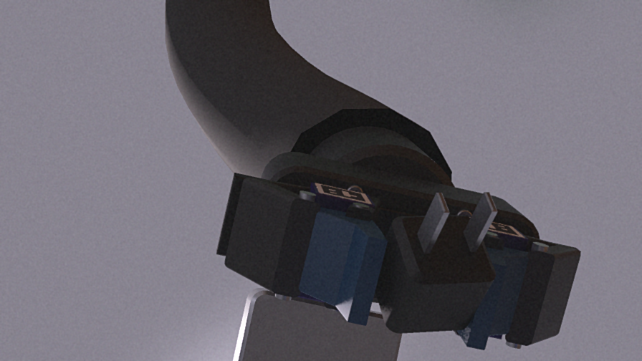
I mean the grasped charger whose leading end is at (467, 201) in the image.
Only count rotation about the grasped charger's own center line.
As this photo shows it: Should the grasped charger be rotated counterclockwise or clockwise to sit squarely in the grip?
Clockwise
